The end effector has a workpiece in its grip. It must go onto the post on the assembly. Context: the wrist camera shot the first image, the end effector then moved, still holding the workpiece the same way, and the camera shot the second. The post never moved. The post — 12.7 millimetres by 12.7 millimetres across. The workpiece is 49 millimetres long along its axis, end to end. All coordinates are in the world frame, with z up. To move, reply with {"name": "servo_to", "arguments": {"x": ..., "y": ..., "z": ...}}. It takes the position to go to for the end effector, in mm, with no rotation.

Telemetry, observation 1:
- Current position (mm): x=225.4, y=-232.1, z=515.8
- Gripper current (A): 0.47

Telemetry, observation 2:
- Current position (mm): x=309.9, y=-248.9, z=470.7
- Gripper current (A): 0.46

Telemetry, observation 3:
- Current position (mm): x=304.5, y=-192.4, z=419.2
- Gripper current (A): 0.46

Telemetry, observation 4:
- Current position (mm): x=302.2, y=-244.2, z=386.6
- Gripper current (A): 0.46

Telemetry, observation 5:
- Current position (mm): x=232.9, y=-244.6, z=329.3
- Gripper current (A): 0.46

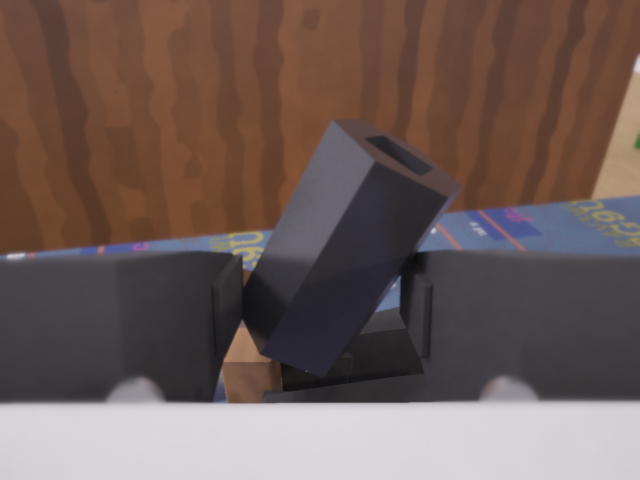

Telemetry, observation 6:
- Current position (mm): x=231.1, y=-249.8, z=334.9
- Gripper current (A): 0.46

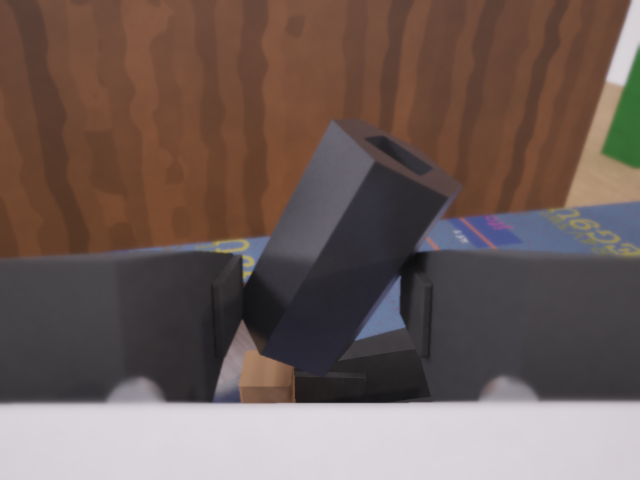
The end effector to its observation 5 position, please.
{"name": "servo_to", "arguments": {"x": 232.9, "y": -244.6, "z": 329.3}}
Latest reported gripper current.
0.46 A
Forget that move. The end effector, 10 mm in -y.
{"name": "servo_to", "arguments": {"x": 231.1, "y": -259.8, "z": 334.9}}
